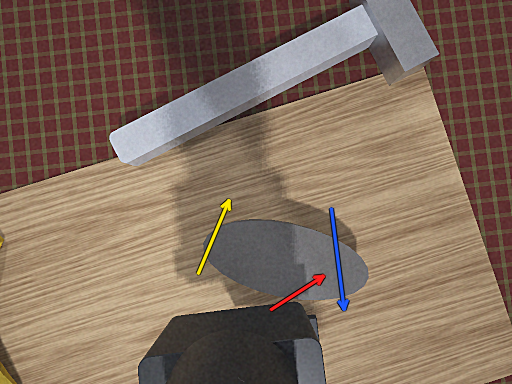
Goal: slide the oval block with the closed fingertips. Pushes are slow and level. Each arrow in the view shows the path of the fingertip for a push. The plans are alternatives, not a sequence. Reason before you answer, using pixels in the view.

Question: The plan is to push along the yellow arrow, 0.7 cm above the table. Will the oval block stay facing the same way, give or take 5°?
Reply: Center of mass: (284, 257)
Path: (198, 273) to (228, 200)
Looking along the push, its line passes 5.3 cm left of the center of mass.
Pushing on the left turns it clockwise.
Answer: No.

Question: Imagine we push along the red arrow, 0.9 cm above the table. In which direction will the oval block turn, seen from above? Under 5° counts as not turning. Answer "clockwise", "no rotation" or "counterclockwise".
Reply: Center of mass: (284, 257)
Path: (271, 309) to (323, 276)
Looking along the push, its line passes 2.7 cm right of the center of mass.
Pushing on the right turns it counterclockwise.
Answer: counterclockwise
